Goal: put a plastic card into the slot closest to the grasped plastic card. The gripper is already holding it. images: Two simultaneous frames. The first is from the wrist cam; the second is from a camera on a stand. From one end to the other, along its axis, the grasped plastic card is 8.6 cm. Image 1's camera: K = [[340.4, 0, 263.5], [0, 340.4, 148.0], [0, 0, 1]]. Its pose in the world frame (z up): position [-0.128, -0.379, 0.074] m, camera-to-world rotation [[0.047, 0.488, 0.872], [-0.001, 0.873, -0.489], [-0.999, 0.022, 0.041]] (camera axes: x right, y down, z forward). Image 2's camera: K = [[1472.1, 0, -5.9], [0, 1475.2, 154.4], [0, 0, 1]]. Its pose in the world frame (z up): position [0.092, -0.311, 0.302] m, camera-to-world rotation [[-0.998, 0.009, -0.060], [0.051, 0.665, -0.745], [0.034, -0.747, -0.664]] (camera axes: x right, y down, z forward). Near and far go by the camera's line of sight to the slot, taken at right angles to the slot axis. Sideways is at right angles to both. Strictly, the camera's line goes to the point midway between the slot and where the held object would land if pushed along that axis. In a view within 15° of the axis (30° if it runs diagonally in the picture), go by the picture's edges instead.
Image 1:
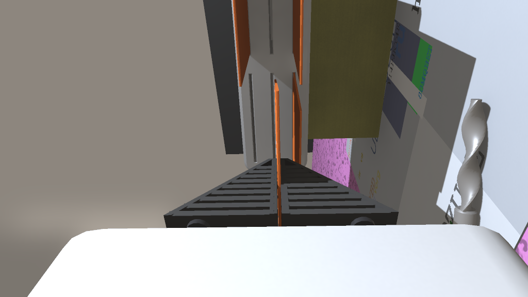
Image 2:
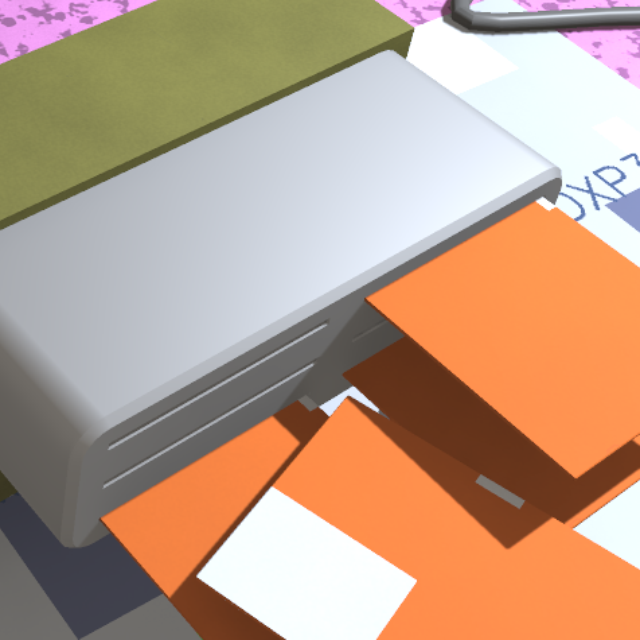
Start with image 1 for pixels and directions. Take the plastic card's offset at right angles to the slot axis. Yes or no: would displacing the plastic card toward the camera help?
No
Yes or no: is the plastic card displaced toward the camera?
Yes
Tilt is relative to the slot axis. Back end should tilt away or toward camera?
away
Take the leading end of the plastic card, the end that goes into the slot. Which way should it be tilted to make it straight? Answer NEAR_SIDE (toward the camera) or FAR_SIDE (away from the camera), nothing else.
NEAR_SIDE
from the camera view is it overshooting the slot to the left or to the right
to the right
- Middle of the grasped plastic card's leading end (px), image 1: [276, 132]
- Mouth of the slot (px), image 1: [273, 120]
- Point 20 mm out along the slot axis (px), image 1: [273, 136]
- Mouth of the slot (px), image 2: [215, 419]
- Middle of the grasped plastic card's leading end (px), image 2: [275, 481]
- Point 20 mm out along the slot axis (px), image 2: [287, 492]
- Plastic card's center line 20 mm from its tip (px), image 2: [370, 542]
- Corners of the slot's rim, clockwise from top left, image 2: [109, 479], [314, 360], [313, 364], [109, 484]
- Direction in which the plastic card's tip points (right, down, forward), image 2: [-0.77, -0.45, 0.45]
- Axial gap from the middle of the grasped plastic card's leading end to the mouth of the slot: 16.3 mm
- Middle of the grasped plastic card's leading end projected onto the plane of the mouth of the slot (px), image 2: [218, 423]
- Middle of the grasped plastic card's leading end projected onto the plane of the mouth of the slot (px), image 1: [276, 119]
